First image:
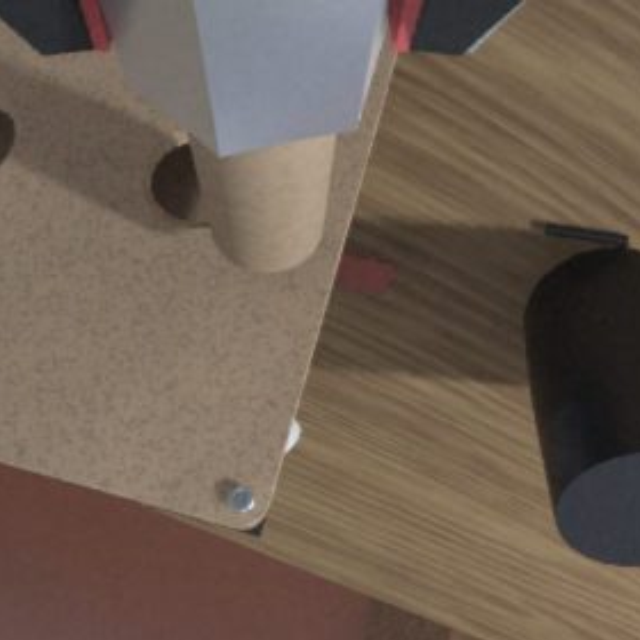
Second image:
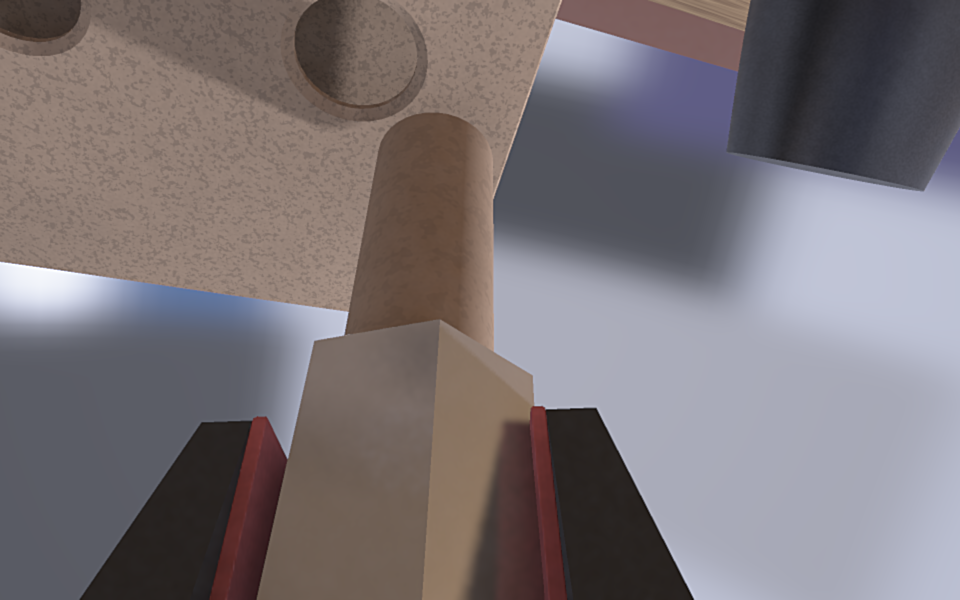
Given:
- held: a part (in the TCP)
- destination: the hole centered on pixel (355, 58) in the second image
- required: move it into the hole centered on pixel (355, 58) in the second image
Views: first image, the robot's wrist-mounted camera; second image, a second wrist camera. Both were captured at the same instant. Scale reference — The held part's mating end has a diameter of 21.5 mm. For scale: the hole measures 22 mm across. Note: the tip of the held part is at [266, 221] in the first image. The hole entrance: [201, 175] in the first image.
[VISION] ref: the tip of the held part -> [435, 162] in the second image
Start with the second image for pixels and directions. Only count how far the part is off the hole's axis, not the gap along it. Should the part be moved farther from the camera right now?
No
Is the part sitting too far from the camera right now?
Yes
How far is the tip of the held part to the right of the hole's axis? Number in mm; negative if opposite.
16.4
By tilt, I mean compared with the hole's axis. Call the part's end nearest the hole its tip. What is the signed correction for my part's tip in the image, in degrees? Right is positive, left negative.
-2°
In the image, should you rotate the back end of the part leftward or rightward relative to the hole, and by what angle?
Rightward, 2°
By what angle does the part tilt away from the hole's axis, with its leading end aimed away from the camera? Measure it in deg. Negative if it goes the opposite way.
-2
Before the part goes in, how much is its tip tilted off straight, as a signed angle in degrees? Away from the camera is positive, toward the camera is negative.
-2°
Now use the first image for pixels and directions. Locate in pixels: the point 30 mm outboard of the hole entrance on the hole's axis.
[190, 91]
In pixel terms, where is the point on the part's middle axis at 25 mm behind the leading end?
[263, 155]
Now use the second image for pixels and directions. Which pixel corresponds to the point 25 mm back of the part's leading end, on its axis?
[427, 257]
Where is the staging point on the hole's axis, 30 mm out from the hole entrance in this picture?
[334, 157]
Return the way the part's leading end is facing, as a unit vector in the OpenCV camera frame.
[0.01, -0.75, 0.66]
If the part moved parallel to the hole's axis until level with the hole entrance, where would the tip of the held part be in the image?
[436, 134]
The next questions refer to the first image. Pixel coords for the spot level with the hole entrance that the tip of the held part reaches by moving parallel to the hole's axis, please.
[265, 242]
